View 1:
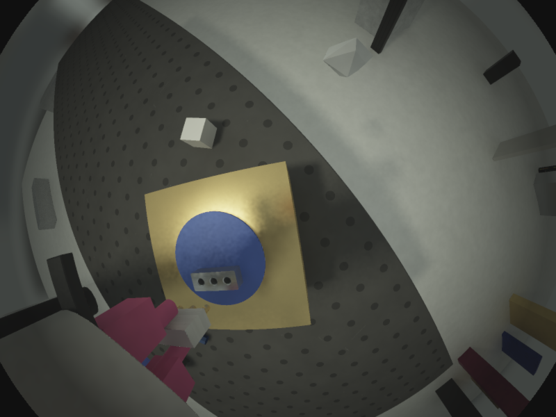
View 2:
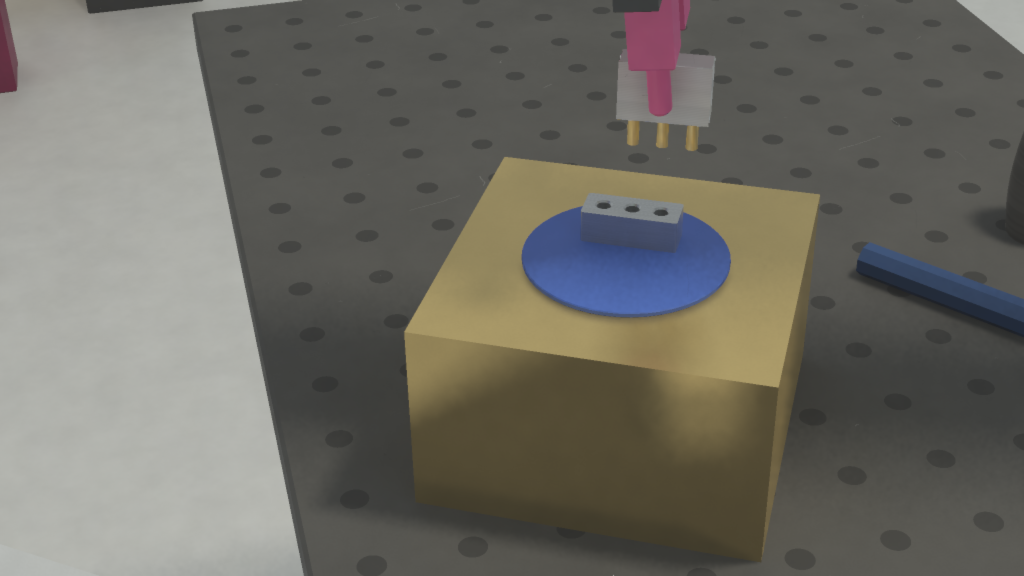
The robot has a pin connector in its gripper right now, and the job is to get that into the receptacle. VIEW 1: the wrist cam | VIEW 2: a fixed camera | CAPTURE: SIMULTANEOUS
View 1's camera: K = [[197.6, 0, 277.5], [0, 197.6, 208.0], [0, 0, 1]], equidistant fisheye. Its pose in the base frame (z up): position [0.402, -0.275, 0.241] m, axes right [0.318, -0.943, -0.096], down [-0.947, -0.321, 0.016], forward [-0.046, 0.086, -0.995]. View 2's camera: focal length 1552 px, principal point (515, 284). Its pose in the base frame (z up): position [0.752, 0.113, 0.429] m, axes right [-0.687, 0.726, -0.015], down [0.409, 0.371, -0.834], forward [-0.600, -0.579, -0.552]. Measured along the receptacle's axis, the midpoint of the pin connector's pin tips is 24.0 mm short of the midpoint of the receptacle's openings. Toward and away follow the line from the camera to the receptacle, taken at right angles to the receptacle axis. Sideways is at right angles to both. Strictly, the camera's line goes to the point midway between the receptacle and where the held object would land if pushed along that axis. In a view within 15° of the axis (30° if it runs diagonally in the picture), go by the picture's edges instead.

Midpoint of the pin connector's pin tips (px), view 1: (193, 307)
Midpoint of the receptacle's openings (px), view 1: (213, 281)
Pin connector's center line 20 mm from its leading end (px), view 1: (180, 321)
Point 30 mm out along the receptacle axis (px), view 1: (196, 296)
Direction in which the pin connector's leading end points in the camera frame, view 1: [0.10, -0.05, 0.99]
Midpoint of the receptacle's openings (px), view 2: (632, 207)
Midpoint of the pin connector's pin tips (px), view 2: (661, 145)
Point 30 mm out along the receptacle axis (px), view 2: (634, 143)
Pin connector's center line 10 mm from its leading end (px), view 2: (663, 123)
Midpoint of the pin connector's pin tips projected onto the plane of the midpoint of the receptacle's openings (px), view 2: (659, 196)
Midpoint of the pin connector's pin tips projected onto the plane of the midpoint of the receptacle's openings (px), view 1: (207, 294)
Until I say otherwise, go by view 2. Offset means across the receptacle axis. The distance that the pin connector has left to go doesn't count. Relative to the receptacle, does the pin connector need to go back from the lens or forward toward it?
Forward toward the lens, 10 mm.
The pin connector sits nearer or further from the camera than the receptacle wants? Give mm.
Further, 10 mm.
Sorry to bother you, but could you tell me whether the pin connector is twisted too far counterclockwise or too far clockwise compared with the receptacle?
Counterclockwise
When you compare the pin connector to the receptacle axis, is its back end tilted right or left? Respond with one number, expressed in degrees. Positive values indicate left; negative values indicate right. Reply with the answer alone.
-1
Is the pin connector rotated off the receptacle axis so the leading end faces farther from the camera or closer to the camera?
Closer
